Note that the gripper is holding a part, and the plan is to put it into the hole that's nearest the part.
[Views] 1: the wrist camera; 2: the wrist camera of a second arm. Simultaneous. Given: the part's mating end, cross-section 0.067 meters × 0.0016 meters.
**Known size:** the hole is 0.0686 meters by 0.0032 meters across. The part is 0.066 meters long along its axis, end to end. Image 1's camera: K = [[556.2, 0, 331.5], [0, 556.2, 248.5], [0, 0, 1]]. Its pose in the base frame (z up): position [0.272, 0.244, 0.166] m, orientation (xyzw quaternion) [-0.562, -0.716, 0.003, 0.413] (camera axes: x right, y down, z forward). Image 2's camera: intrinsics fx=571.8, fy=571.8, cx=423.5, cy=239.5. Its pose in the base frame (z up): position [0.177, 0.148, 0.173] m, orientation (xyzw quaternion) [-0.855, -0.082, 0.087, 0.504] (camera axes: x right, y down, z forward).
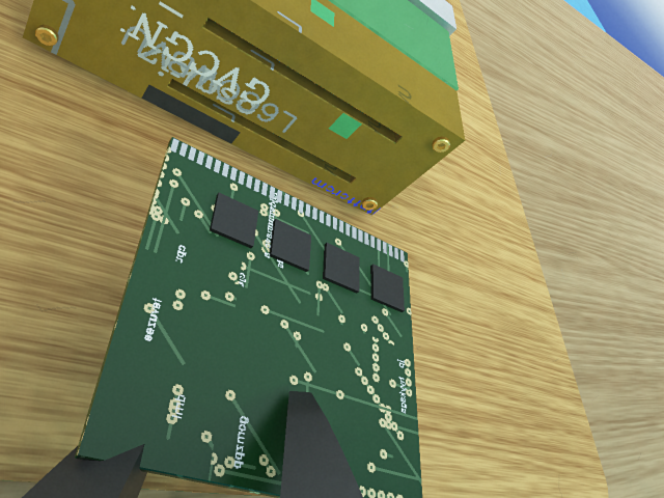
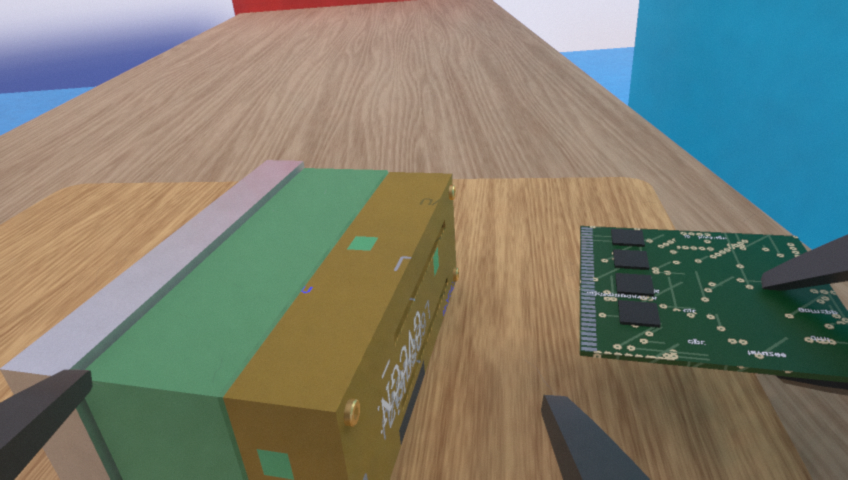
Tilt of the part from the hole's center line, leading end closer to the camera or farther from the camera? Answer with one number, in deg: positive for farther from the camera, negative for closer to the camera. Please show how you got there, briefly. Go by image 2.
If it were straight, the part would be seen about 92° from end-on
It's seen about 92° from end-on
Its back end leans 92 - 92 = 0°
=> 0

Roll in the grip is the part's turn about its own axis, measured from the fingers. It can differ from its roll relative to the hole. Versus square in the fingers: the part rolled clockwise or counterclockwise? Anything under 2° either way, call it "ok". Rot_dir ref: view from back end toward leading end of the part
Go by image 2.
clockwise

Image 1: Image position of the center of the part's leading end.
(301, 202)

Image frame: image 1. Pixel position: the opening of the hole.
(311, 87)

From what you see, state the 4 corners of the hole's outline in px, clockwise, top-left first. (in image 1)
(208, 18), (401, 137), (395, 143), (203, 27)

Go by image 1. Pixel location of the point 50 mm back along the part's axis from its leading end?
(284, 402)

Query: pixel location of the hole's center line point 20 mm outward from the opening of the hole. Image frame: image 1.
(307, 133)

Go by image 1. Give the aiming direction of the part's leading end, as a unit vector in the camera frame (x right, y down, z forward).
[0.03, -0.80, 0.60]

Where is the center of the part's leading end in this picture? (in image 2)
(579, 279)

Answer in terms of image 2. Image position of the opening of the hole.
(423, 272)

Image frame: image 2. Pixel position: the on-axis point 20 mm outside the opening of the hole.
(486, 277)

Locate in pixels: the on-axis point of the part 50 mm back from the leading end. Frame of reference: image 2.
(768, 292)

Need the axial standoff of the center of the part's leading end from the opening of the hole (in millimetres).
47.8 mm

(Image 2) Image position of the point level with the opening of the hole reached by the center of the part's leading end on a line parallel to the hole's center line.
(422, 269)

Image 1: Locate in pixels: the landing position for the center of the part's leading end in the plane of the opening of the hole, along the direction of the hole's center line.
(311, 79)
